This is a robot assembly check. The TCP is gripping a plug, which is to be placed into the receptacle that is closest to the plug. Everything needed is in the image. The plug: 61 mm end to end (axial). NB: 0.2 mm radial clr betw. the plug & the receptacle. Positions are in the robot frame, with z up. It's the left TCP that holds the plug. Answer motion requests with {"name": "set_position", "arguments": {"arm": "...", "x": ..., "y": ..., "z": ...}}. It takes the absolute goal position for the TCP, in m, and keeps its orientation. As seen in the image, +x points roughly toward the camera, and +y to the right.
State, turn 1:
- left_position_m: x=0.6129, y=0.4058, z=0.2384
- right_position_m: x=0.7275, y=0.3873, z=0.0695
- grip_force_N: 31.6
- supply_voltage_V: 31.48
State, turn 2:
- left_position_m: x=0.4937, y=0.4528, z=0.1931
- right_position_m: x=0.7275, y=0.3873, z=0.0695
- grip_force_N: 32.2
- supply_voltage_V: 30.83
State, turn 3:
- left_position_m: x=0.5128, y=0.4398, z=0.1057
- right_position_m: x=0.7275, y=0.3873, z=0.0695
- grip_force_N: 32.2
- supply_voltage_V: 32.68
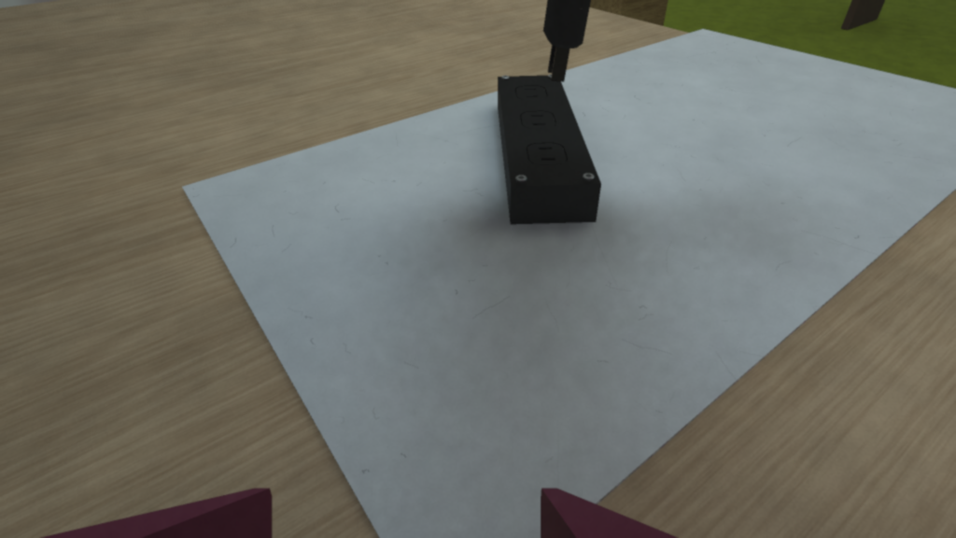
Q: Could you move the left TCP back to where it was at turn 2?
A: {"name": "set_position", "arguments": {"arm": "left", "x": 0.4937, "y": 0.4528, "z": 0.1931}}
